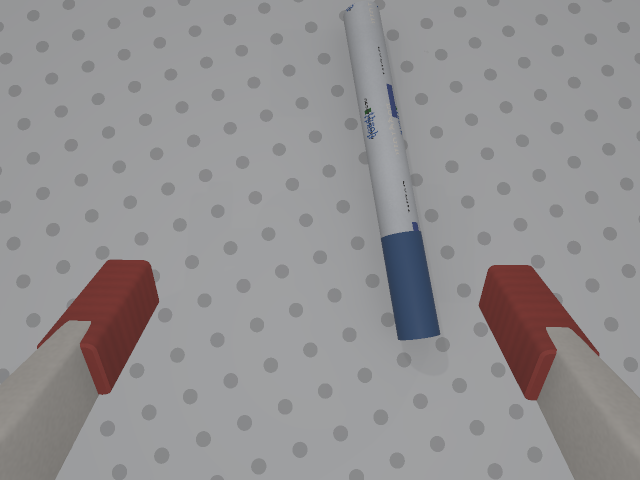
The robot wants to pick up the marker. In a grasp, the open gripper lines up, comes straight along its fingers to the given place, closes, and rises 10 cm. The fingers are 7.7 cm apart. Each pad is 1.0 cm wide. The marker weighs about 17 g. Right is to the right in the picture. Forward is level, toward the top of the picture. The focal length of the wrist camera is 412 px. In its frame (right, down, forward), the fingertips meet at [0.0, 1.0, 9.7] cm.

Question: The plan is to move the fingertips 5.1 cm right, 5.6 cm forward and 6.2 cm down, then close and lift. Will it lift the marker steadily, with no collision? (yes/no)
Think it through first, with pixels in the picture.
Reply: Open fingertips: [350, 155] and [538, 157]
Their height above the table: 1.0 cm
Way in: clear.
The fingers overlap it by 1.1 cm from their tips.
Width at the pads: 1.5 cm
Once gripped, the pads press on it about 5° from head-on.
Weight: about 17 g
Center of mass: [388, 165]
The pads can hold that.
Answer: yes

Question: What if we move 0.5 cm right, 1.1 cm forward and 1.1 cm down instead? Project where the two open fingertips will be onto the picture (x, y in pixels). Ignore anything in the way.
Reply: [194, 242] and [483, 246]

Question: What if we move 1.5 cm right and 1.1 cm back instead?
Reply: [216, 327] and [549, 332]

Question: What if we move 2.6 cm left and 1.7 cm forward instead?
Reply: [54, 213] and [371, 218]

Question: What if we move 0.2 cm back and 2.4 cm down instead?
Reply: [187, 294] and [450, 298]

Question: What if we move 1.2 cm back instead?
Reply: [152, 335] and [485, 340]

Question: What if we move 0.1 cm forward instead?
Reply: [156, 277] and [482, 281]

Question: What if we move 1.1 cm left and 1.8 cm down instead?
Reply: [142, 286] and [418, 290]
